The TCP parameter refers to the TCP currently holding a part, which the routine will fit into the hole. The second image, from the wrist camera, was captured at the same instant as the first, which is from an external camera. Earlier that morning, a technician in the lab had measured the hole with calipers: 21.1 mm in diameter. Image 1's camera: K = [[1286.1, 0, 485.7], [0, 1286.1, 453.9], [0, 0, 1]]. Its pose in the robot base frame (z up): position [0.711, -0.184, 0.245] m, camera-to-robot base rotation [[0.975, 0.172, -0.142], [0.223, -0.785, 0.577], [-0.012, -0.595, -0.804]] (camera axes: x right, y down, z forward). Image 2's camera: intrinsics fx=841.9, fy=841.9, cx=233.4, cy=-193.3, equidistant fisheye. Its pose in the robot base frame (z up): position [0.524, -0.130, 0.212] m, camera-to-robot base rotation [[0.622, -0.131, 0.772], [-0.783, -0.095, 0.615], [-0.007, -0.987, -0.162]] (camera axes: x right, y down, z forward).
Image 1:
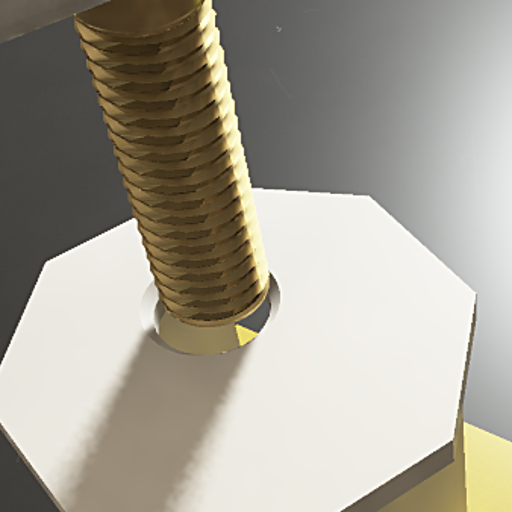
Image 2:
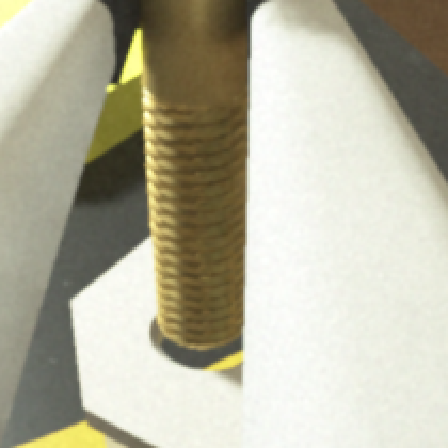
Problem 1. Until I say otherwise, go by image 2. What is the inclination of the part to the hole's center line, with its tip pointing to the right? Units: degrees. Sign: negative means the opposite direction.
0
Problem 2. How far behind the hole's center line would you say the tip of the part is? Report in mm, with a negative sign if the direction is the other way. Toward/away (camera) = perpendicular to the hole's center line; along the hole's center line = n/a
+1.7
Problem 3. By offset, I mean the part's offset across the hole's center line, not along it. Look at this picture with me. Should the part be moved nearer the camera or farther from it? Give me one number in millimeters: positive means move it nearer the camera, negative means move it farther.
+1.7 mm
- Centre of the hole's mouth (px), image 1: (210, 302)
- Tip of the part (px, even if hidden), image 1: (215, 289)
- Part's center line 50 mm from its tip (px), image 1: (153, 51)
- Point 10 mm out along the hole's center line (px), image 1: (199, 262)
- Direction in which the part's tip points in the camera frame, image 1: [0.01, 0.59, 0.80]
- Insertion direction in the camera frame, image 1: [0.01, 0.59, 0.80]
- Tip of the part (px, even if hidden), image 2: (203, 319)
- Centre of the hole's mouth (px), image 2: (207, 330)
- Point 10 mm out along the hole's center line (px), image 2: (206, 298)
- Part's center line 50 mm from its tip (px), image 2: (197, 128)
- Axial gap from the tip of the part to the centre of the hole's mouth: 1.9 mm
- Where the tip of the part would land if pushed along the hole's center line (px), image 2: (203, 325)
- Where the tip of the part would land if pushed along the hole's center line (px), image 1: (217, 296)
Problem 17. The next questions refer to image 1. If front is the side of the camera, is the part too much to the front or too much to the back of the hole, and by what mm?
Too much to the back, 1.1 mm.
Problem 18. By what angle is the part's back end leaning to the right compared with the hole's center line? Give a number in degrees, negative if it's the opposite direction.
0
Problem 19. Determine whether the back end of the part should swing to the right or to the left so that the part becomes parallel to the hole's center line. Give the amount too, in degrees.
0 degrees
